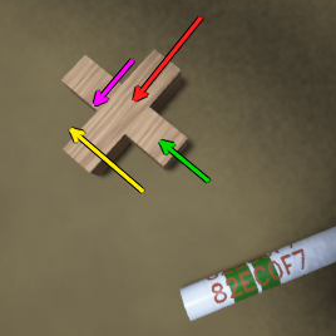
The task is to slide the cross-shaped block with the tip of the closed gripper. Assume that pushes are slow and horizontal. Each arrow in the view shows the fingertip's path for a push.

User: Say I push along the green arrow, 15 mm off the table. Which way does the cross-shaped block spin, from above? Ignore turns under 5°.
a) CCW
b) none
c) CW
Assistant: b
